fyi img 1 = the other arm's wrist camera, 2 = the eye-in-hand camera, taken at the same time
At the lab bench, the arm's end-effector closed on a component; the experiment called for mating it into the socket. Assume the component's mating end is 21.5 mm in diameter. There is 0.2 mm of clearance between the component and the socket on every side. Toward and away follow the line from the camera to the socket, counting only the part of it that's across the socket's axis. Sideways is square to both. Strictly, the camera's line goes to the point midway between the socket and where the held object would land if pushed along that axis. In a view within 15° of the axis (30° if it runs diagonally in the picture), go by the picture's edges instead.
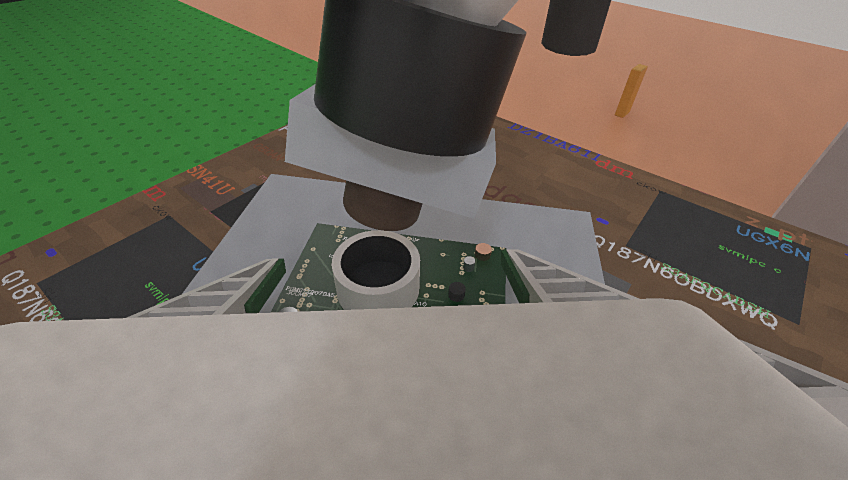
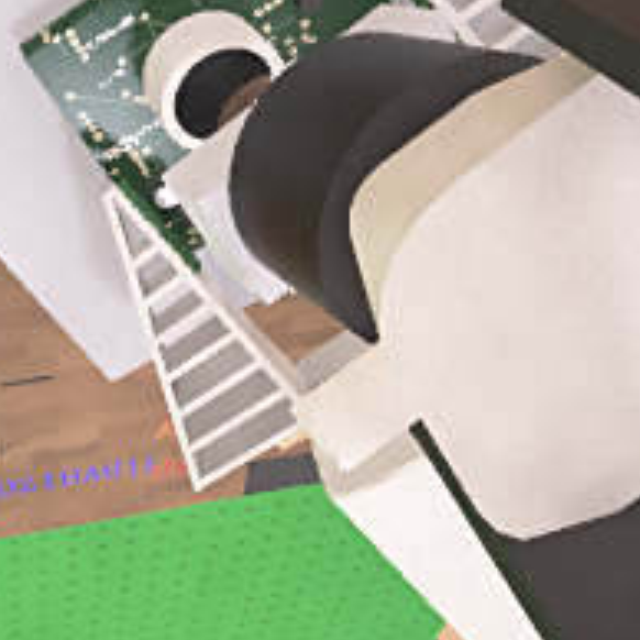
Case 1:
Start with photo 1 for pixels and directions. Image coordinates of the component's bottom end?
[380, 209]
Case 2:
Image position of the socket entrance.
[376, 260]
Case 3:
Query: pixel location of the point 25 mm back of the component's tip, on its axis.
[401, 125]
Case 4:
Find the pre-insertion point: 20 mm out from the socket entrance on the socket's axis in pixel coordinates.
[372, 210]
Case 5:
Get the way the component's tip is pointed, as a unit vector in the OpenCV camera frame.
[-0.25, 0.80, 0.55]
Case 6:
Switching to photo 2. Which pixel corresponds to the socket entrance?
[223, 96]
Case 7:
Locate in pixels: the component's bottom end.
[265, 129]
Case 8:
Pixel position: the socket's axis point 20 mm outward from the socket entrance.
[261, 142]
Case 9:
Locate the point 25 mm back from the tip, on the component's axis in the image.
[342, 162]
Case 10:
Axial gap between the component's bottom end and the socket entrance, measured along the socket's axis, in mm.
19.3 mm
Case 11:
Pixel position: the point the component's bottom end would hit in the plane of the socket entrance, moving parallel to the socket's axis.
[228, 85]
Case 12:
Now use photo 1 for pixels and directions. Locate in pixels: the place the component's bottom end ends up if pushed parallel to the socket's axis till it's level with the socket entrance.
[383, 257]
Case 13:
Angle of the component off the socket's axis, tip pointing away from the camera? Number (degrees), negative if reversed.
-8
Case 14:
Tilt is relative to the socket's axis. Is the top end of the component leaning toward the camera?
No
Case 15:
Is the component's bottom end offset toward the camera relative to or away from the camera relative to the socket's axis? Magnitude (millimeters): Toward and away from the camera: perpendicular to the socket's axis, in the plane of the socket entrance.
1.0 mm away
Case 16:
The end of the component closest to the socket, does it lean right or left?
It leans left.
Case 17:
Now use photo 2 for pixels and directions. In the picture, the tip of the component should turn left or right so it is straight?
right
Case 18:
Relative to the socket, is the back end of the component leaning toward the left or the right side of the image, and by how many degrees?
Toward the right side, 13 degrees
